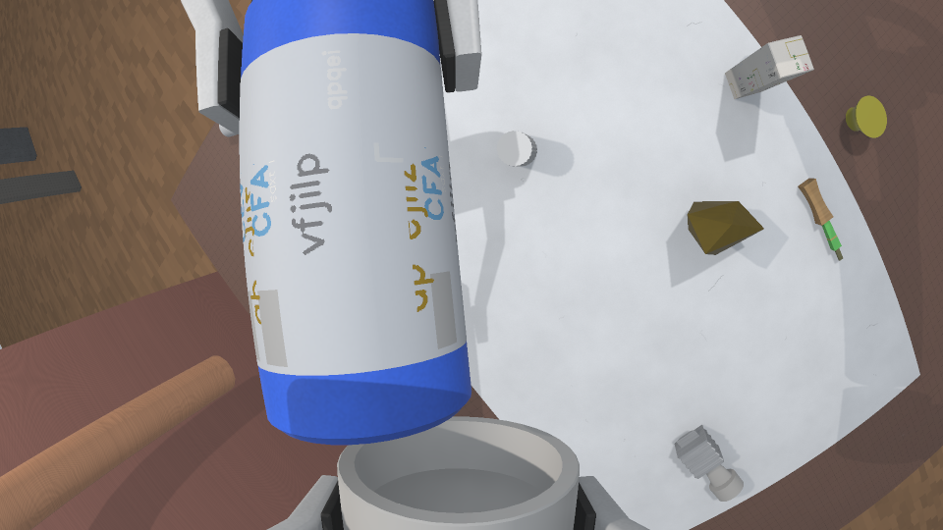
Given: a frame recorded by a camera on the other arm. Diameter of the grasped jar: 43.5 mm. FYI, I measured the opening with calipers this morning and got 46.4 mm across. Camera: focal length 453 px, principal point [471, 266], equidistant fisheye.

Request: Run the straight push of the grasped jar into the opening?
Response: Not yet. Tilt the grasped jar's tail end 6° right, pivoting on its leading end. Move the grasped jar 18.9 mm right and 1.6 mm away from the camera. Then guide it straight in.
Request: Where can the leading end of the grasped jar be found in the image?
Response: [370, 408]
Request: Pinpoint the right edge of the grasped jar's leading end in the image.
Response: [462, 398]
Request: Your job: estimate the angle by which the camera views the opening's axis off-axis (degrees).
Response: 64°
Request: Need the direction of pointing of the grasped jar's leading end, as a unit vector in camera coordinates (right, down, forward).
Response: [0.10, 1.00, 0.02]
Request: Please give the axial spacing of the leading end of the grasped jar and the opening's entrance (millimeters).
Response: 12.8 mm
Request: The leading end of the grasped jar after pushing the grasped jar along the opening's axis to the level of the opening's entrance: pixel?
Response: [373, 462]
